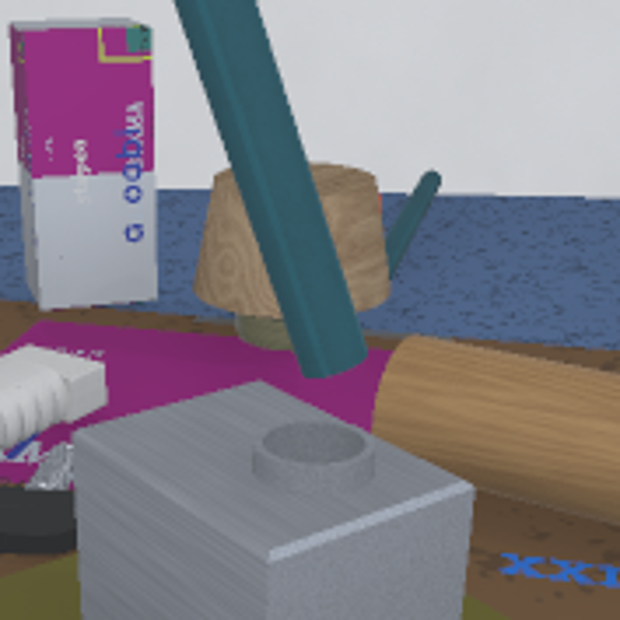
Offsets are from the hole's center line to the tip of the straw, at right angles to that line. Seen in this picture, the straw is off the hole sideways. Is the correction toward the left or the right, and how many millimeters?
Toward the left, 2 mm
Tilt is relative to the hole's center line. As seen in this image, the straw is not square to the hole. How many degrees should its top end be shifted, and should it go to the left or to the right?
20 degrees, to the right
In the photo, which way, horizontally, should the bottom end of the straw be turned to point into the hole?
Left
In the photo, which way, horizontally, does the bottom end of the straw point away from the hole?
Right
